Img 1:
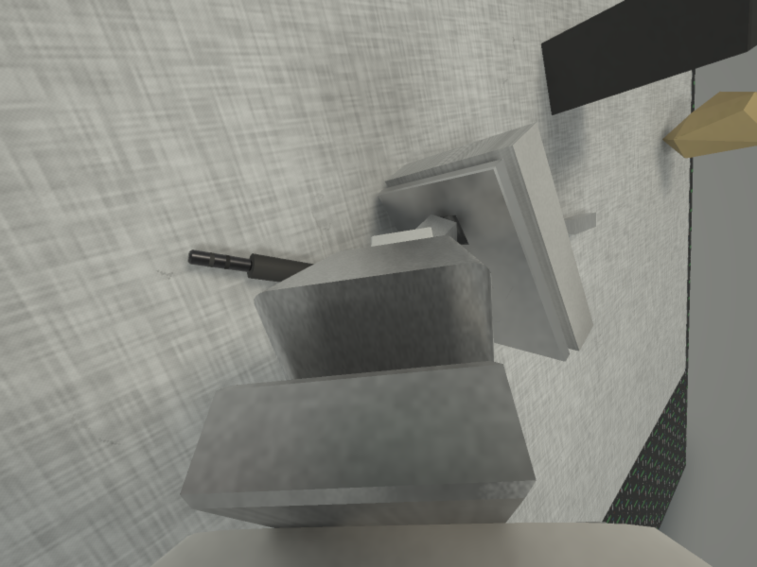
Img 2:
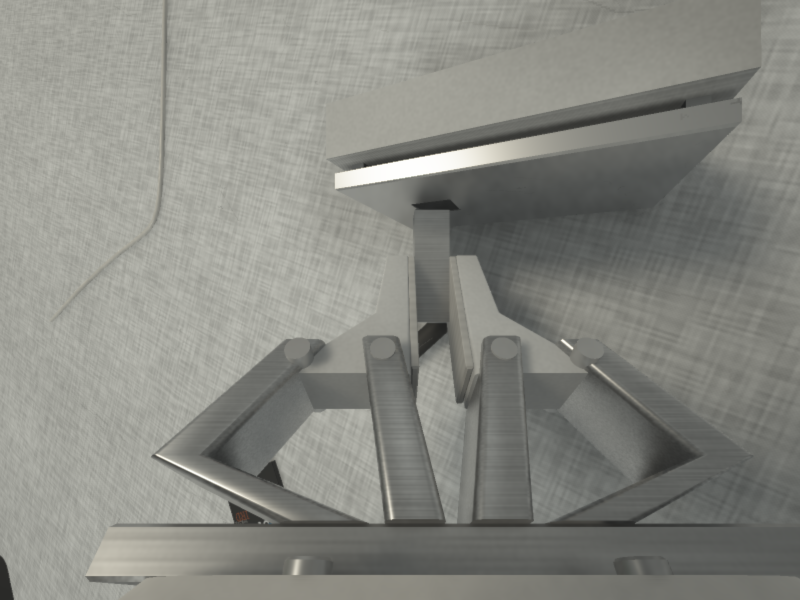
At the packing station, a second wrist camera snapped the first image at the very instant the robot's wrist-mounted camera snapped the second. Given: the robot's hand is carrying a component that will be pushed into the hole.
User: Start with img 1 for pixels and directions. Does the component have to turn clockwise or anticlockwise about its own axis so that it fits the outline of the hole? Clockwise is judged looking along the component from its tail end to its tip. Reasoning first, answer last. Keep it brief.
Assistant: Across its tip, its midline runs from [432, 225] to [457, 233]
Matched to the hole, that would run from [434, 230] to [456, 228]
So it's rolled about 24° clockwise
Answer: anticlockwise

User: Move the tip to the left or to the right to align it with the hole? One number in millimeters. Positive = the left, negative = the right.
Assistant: -1.2

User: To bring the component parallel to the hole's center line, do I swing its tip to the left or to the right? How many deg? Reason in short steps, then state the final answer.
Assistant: Tip at [444, 229]
10 mm back along its center line: [424, 250]
If it were straight, that would be at [424, 250]
The difference has a component of 0.0 px to the right
At about 3.63 px/mm, that's 0.0 / 3.63 = 0.0 mm
Its tail end leans asin(0.0 / 10) = 0° that way
Answer: 0 degrees

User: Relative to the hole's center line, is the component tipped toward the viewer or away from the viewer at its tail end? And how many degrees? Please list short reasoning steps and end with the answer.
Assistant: Tip at [444, 229]
10 mm back along its center line: [424, 250]
If it were straight, that would be at [424, 250]
The difference has a component of 0.0 px toward the viewer
At about 2.03 px/mm, that's 0.0 / 2.03 = 0.0 mm
Its tail end leans asin(0.0 / 10) = 0° that way
Answer: 0 degrees

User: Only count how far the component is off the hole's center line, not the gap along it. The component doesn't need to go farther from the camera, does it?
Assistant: Yes, it does.

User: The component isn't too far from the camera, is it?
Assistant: No, it isn't.
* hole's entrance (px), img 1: [449, 230]
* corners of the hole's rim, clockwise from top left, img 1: [430, 218], [455, 215], [468, 243], [443, 244]
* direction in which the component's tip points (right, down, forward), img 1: [0.65, -0.65, 0.40]
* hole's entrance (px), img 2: [436, 207]
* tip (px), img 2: [430, 213]
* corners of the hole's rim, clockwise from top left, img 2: [411, 204], [449, 199], [459, 209], [425, 213]
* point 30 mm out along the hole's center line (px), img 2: [436, 327]
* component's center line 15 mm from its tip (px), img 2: [430, 273]
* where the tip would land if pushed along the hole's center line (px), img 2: [430, 207]
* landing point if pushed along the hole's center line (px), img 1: [447, 226]
